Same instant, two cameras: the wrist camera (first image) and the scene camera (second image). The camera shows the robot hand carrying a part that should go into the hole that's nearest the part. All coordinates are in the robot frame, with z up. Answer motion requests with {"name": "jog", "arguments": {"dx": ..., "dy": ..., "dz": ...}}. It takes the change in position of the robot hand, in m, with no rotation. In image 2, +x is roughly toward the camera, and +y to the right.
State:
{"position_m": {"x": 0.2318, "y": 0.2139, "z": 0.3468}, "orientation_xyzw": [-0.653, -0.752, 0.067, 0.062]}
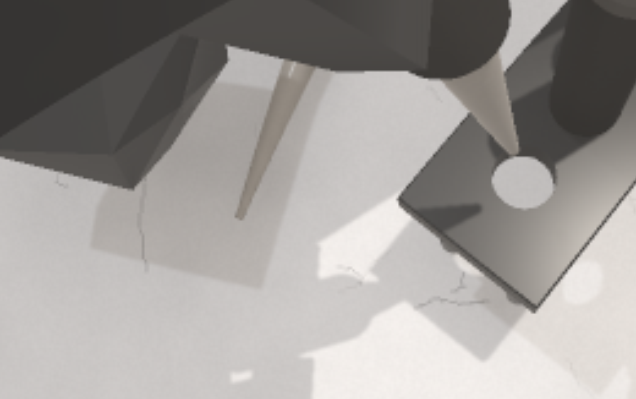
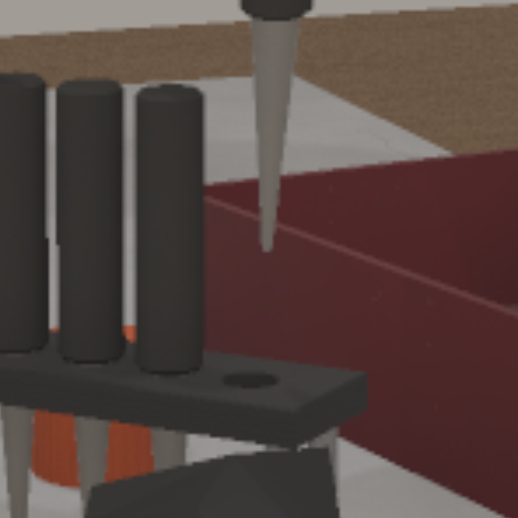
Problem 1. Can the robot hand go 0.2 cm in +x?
{"name": "jog", "arguments": {"dx": 0.0020, "dy": 0.0000, "dz": 0.0000}}
